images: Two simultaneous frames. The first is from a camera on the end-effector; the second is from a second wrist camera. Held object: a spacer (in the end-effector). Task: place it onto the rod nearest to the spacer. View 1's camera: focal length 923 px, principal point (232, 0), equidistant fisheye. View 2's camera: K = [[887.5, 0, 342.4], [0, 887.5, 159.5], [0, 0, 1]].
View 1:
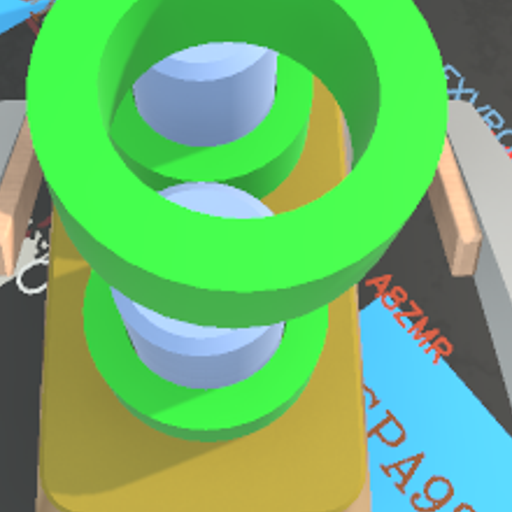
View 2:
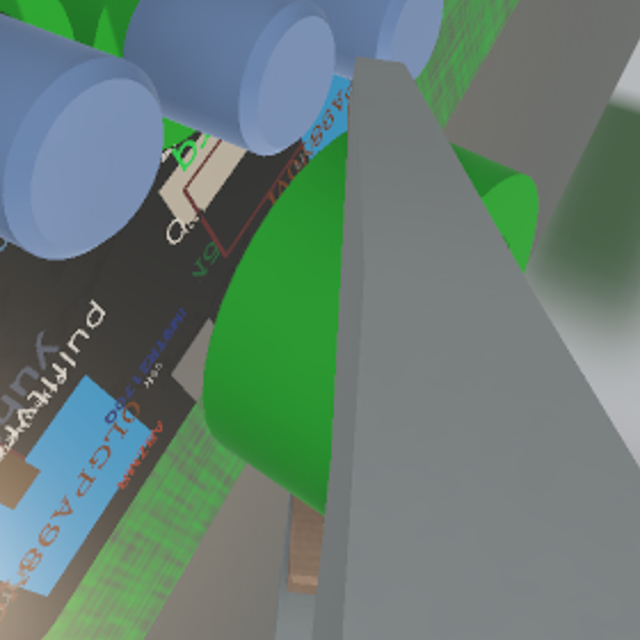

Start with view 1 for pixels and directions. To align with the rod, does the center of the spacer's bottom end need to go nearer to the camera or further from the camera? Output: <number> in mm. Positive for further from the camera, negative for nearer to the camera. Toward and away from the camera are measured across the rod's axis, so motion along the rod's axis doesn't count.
-2.4

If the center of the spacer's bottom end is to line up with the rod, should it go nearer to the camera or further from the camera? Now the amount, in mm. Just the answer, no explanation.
Nearer, 2.4 mm

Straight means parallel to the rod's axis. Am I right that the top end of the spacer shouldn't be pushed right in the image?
Yes

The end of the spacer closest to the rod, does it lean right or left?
It leans left.

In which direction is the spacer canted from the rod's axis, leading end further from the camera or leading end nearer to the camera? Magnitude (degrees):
Further, 3°

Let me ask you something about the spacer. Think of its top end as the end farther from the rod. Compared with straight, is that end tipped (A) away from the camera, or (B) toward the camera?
B
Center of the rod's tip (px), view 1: (200, 261)
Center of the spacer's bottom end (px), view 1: (230, 148)
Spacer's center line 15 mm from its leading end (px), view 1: (239, 85)
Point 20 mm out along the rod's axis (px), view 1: (194, 207)
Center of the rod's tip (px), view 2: (102, 165)
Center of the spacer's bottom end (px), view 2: (323, 284)
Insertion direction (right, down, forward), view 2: [-0.85, -0.32, 0.42]
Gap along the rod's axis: 30.4 mm
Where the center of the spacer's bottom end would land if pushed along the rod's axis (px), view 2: (117, 189)
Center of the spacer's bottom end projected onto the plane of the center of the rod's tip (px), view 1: (231, 243)

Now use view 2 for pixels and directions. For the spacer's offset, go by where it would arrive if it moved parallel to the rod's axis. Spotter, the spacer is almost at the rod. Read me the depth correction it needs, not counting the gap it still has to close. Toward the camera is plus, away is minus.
+4.5 mm

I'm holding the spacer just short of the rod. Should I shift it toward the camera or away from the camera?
I should shift it toward the camera.
